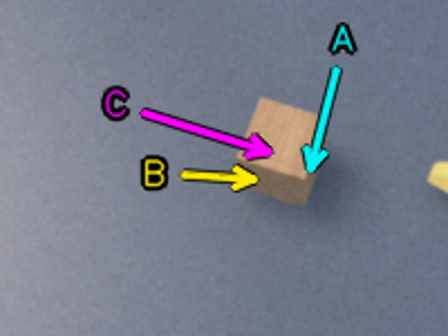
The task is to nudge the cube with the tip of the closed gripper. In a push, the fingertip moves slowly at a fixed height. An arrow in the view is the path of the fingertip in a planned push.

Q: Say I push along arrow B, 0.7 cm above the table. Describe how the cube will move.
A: It slides, and turns counterclockwise by about 50° (seen from above).
